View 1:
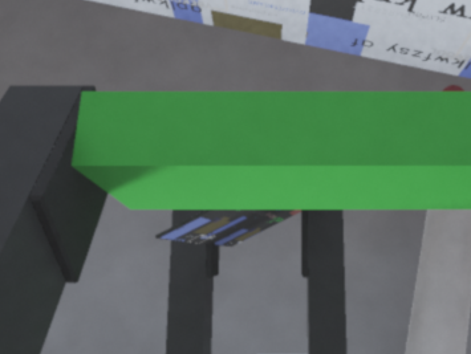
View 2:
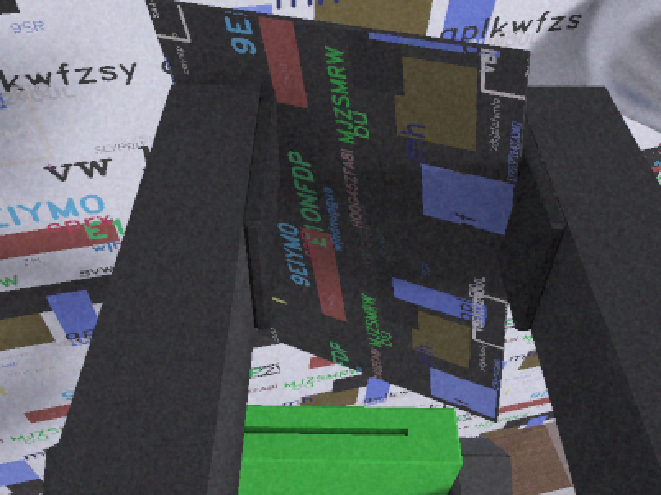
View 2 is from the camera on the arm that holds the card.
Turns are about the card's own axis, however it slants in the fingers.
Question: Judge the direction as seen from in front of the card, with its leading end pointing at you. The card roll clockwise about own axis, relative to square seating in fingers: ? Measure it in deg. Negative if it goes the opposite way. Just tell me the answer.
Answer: -25.5
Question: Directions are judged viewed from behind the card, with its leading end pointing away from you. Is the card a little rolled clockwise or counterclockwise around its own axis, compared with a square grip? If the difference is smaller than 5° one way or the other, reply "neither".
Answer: clockwise
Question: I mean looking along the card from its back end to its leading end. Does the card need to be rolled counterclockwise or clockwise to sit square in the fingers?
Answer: counterclockwise
